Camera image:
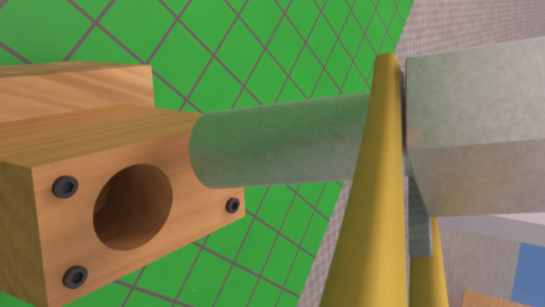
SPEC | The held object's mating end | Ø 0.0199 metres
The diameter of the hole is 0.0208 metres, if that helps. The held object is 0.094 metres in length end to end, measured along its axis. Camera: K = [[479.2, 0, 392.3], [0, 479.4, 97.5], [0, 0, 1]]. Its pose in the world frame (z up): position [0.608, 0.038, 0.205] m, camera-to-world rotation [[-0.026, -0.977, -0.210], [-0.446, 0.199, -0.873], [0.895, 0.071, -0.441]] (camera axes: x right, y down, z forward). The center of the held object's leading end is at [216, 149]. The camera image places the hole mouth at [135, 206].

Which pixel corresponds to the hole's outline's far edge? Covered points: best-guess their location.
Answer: [170, 211]
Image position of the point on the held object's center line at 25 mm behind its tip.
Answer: [304, 141]
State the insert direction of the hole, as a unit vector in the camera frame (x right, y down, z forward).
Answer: [-0.89, -0.07, 0.44]
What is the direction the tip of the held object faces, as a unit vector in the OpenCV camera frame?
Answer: [-0.95, 0.11, 0.29]
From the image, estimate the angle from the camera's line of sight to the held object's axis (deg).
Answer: 52.5
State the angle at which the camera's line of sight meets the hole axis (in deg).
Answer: 38.6
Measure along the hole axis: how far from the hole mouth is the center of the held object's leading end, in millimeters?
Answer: 11.9 mm
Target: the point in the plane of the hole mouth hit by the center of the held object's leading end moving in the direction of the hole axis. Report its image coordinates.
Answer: [183, 144]
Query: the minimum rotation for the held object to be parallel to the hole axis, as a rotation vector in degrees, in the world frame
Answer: [-11, -8, 0]
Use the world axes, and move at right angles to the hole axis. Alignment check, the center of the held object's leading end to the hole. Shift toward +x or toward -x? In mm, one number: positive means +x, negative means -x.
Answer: -11.1
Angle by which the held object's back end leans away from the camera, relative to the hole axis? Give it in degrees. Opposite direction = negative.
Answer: +5.7
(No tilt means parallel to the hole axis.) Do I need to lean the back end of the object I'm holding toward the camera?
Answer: Yes.
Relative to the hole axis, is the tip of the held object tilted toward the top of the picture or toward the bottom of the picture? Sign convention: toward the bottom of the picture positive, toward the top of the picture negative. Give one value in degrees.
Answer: +12.9
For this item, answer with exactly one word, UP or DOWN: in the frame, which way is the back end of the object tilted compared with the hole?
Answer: UP
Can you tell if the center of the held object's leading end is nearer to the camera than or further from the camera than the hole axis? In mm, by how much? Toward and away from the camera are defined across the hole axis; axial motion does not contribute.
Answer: 8.0 mm further
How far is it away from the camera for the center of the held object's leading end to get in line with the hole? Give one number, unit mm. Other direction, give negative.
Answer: -8.0
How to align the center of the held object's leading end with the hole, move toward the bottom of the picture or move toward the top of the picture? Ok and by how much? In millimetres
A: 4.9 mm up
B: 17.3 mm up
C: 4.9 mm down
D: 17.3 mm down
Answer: D
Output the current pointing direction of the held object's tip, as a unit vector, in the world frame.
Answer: [-0.15, 0.19, -0.97]
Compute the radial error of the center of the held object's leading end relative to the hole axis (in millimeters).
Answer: 19.0
